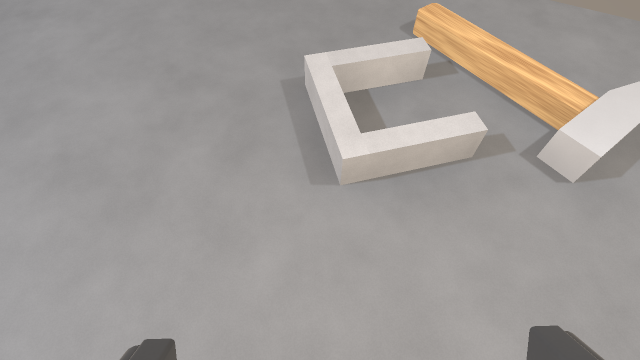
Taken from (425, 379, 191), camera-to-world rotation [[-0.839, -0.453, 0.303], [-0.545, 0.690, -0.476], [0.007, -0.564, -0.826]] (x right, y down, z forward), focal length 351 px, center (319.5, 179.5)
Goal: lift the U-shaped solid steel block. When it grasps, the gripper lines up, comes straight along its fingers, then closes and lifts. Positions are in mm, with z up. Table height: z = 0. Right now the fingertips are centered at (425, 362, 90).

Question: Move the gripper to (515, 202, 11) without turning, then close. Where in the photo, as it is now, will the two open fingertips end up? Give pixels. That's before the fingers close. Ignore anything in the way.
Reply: (285, 98) and (408, 96)

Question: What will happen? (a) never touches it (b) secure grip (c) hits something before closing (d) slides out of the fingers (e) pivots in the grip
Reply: b
